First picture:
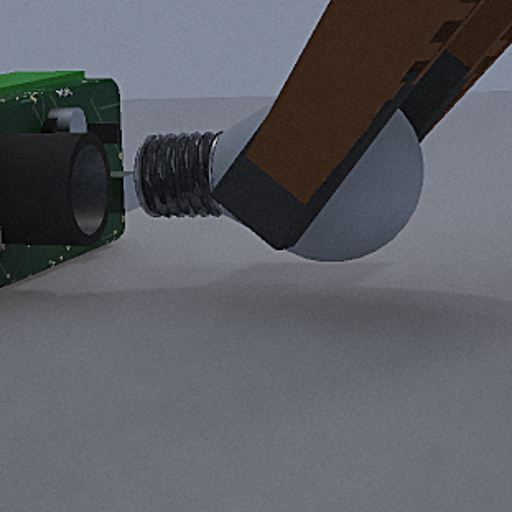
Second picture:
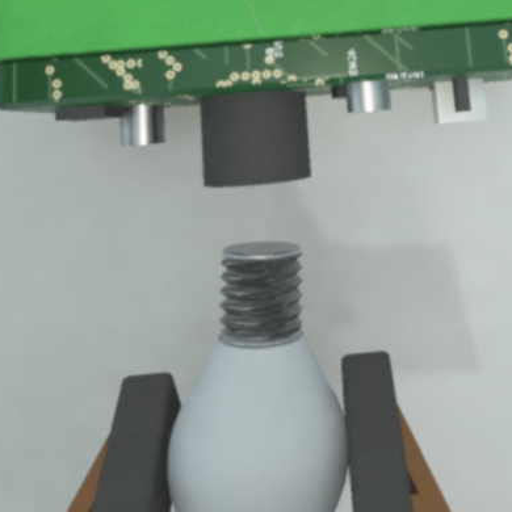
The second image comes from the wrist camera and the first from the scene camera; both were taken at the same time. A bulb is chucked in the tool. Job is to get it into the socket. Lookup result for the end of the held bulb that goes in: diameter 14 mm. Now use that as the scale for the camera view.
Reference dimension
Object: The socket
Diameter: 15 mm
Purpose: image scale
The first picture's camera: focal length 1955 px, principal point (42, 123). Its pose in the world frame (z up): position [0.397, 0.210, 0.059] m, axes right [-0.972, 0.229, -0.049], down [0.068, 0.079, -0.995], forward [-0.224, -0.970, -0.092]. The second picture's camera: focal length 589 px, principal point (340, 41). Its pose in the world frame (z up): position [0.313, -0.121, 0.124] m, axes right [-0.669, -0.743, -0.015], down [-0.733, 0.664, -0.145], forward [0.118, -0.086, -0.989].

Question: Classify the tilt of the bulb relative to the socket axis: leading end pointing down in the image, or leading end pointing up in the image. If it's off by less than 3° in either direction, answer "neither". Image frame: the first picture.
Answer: neither

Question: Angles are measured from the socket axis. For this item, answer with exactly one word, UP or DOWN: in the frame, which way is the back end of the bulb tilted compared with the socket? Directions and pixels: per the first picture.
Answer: UP

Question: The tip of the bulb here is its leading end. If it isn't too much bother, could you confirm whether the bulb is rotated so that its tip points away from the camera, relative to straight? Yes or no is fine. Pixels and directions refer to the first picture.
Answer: Yes
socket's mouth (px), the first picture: (89, 189)
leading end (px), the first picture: (150, 176)
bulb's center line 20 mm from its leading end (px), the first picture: (264, 172)
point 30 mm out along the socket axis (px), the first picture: (262, 190)
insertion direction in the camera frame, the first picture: [-0.91, 0.01, 0.41]
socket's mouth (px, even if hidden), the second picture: (258, 180)
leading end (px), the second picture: (261, 247)
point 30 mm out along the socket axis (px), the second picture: (268, 361)
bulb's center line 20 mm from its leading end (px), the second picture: (260, 374)
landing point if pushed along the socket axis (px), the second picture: (258, 181)
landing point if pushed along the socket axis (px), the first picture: (89, 175)
